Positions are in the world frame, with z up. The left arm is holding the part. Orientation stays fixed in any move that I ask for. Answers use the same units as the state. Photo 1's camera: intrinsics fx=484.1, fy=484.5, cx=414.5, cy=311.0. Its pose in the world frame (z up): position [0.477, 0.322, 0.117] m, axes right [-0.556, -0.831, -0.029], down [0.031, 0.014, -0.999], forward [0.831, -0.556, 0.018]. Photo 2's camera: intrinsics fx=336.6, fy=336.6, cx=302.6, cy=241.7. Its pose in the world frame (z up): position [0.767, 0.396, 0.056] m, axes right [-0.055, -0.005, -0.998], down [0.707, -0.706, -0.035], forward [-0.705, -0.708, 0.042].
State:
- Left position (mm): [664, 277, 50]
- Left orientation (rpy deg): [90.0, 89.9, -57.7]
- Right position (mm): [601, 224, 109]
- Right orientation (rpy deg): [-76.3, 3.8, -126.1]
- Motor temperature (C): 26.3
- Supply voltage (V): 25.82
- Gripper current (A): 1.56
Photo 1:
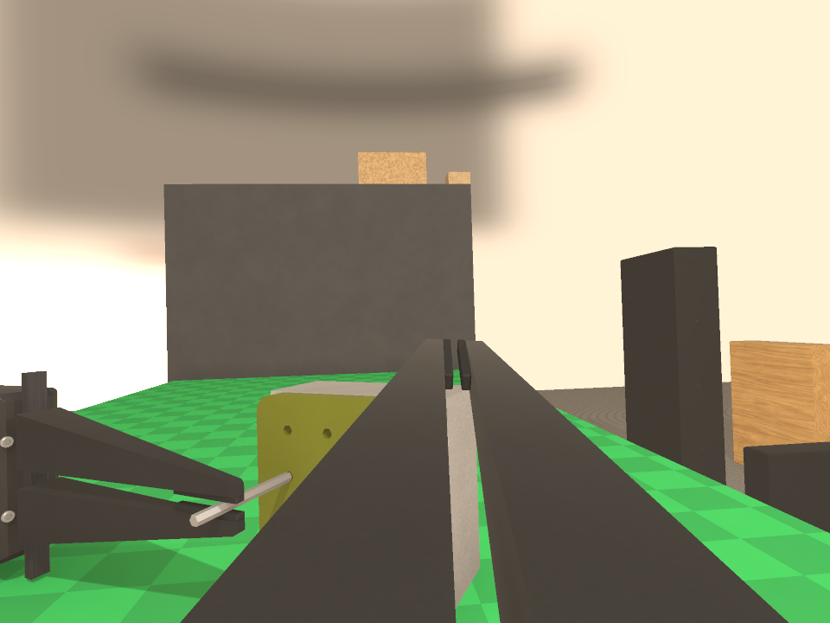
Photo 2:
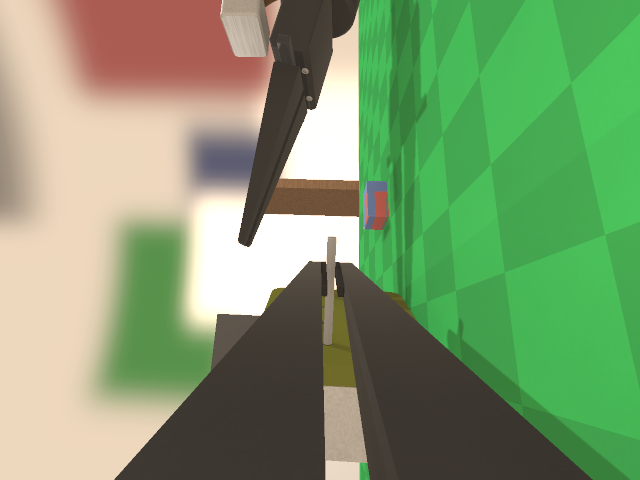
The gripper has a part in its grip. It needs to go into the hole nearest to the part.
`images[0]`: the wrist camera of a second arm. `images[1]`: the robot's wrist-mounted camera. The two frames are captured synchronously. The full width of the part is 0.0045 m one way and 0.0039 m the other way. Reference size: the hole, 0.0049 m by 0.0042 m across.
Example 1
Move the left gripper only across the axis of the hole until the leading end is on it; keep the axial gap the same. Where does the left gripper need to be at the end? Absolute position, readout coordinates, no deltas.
[664, 277, 50]
